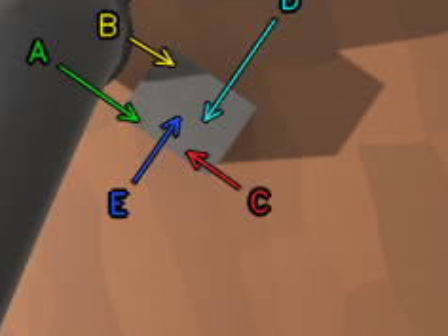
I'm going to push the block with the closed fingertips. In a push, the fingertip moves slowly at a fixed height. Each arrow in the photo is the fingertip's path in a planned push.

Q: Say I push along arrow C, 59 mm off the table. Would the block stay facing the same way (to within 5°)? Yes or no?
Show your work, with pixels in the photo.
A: The push goes from (238, 187) to (188, 153).
In the photo, it goes mostly left.
The center of mass is at (187, 107).
The push's line passes below the center of mass.
Pushing left, below the center of mass, turns it clockwise.
Answer: No
